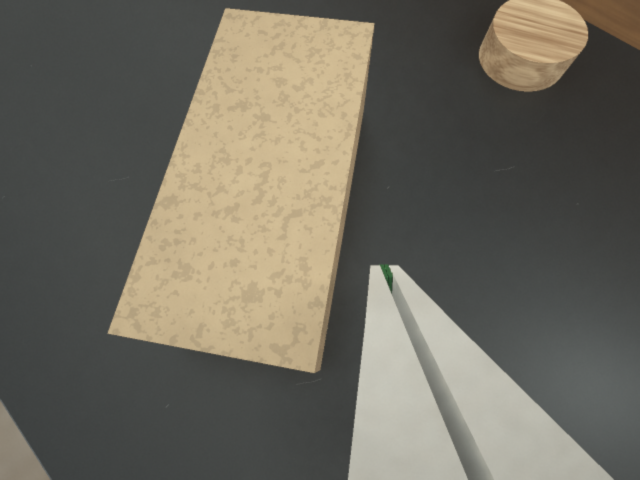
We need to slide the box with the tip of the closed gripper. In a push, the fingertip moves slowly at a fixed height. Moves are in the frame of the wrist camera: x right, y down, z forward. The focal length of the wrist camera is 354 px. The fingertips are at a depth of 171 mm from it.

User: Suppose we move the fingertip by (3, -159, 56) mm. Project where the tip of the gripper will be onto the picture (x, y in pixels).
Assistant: (372, 17)

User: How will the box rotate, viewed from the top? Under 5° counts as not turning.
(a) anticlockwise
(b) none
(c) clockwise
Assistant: b

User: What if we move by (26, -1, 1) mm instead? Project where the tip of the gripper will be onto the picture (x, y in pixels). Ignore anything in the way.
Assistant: (436, 270)

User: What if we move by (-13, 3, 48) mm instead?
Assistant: (348, 271)
